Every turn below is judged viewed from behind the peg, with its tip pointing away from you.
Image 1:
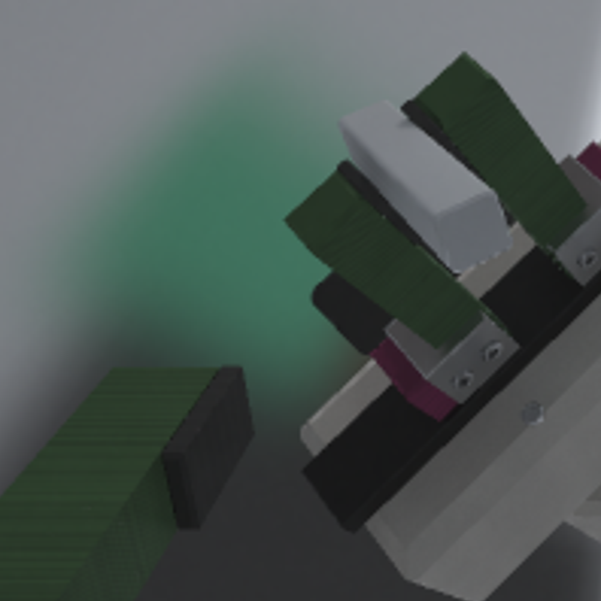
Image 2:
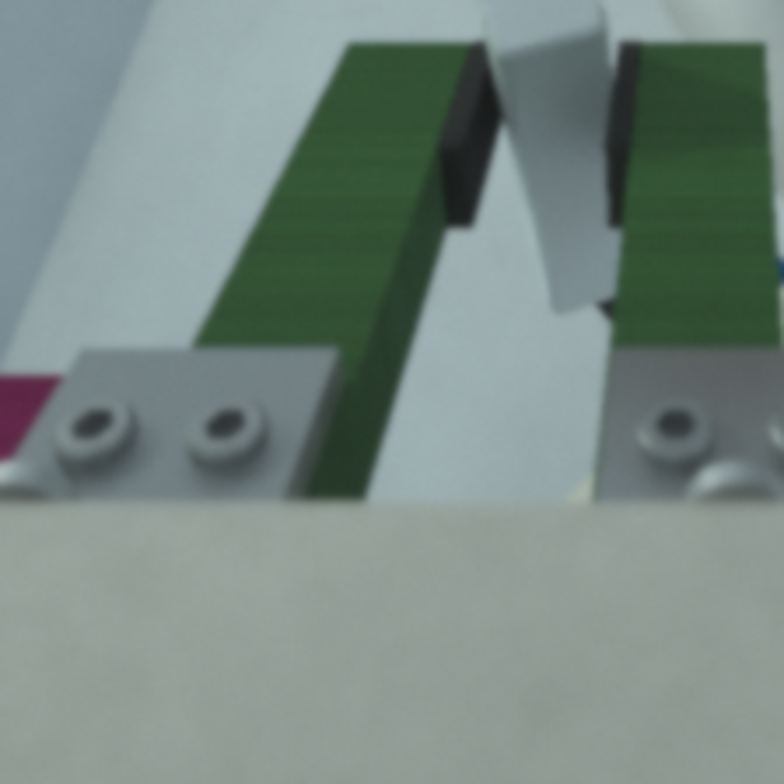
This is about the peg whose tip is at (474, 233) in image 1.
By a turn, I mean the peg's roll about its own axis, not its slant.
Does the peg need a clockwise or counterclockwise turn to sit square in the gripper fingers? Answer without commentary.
clockwise
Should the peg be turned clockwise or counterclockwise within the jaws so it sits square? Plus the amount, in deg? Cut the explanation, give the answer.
clockwise, 21 deg
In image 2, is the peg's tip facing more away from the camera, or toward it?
away
